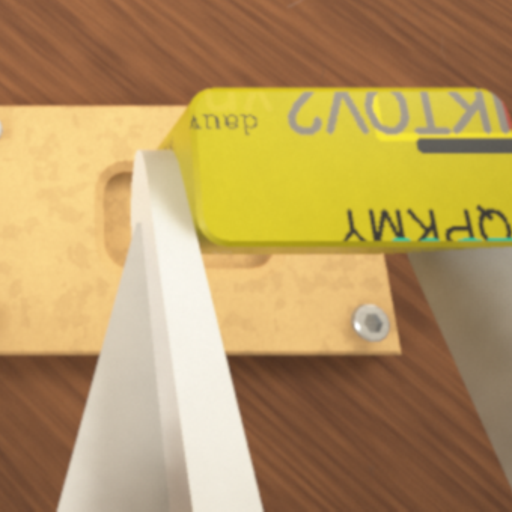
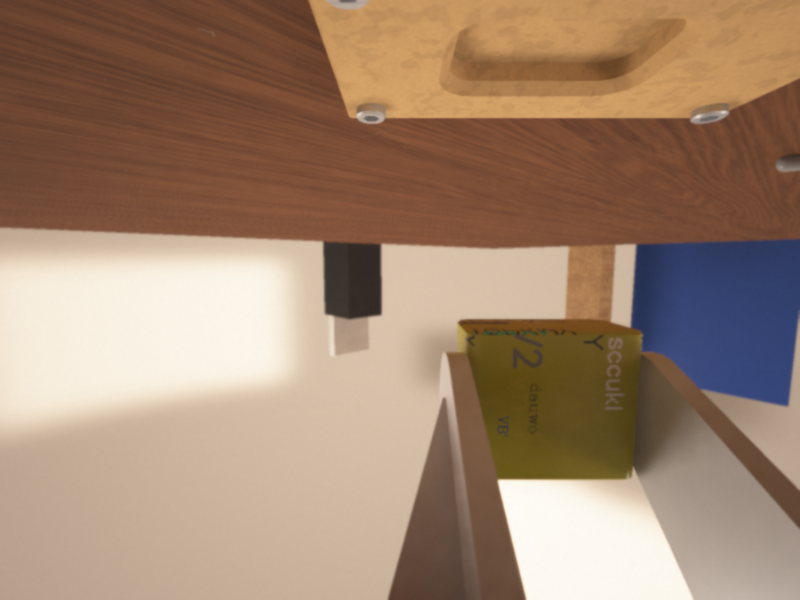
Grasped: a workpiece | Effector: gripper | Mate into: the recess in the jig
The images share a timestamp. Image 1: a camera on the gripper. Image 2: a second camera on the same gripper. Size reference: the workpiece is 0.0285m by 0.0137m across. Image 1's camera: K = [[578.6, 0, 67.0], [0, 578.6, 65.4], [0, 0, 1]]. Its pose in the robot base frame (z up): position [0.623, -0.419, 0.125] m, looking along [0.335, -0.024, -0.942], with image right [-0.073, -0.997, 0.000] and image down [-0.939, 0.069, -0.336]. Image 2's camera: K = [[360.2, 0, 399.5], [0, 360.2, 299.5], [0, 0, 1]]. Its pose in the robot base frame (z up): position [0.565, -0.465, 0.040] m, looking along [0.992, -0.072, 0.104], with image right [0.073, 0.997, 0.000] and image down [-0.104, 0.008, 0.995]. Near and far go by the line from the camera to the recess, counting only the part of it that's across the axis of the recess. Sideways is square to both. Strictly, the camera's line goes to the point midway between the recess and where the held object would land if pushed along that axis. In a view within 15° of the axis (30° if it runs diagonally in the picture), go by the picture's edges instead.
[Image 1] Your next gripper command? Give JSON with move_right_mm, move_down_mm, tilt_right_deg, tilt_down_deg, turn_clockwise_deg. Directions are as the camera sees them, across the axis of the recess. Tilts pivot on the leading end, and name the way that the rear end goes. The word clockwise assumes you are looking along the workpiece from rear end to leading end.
{"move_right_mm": -0.8, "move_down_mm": -1.3, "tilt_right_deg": 0, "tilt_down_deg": 0, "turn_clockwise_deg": 0}
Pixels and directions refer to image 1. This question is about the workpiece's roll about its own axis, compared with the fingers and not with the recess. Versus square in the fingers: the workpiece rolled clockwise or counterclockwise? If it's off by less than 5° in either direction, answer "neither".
neither
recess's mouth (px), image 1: (189, 217)
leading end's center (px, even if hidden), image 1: (265, 197)
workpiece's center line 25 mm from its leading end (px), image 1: (359, 162)
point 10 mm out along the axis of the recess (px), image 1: (200, 212)
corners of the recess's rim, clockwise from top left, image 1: (103, 169), (269, 169), (280, 268), (105, 268)
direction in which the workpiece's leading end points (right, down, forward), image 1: [0.00, 0.33, 0.94]
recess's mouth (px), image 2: (554, 64)
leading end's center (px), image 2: (542, 324)
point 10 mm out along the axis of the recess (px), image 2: (552, 127)
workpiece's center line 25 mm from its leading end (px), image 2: (536, 459)
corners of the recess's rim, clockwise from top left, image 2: (463, 28), (703, 28), (621, 91), (446, 91)
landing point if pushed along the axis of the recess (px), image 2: (553, 60)
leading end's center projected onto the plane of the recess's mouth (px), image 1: (194, 224)
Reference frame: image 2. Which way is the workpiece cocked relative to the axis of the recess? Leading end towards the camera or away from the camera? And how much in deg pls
0°
